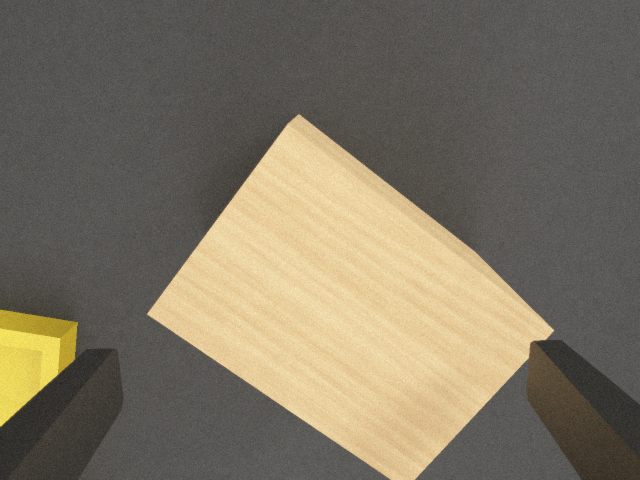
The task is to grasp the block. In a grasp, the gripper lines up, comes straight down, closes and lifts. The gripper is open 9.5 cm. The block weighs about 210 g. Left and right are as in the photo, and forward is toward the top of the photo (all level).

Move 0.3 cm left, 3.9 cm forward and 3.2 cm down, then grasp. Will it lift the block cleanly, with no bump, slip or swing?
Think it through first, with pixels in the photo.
Open fingertips: [139, 189] and [488, 182]
Their height above the table: 5.2 cm
Way in: clear.
The fingers overlap it by 2.2 cm from their tips.
They meet a corner or a slope.
That's too steep for friction to hold.
Answer: No
